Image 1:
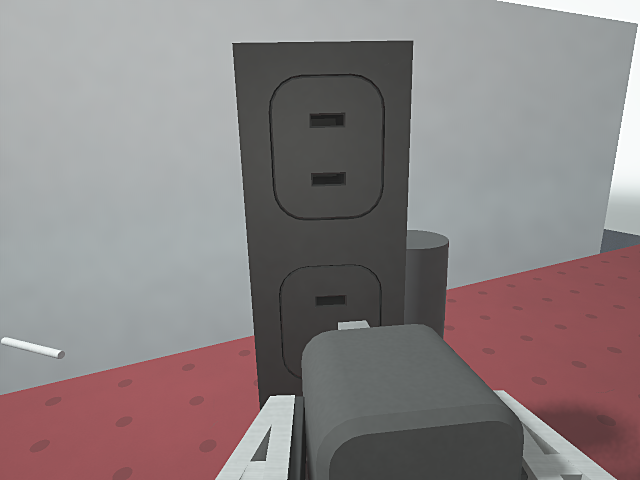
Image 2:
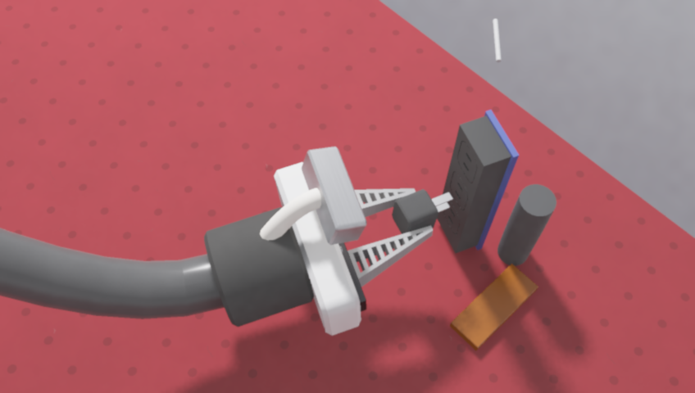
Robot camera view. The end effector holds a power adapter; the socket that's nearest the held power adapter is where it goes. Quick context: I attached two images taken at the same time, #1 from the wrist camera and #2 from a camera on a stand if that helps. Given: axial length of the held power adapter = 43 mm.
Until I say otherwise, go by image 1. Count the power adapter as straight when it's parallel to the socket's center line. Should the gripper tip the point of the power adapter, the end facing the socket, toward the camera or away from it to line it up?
Toward the camera
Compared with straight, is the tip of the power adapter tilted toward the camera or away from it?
The tip is tilted 2.9° away from the camera.
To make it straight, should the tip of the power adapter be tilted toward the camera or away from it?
The tip should be tilted 2.9° toward the camera.
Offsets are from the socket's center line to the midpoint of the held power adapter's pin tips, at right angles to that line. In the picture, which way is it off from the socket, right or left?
right
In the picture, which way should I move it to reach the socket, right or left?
left
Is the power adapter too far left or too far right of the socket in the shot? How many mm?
Right, 3.5 mm
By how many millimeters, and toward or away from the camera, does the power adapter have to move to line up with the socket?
2.2 mm toward the camera.
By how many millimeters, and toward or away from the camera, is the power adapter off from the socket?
2.2 mm away from the camera.
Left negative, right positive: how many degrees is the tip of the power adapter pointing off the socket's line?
-4.2°
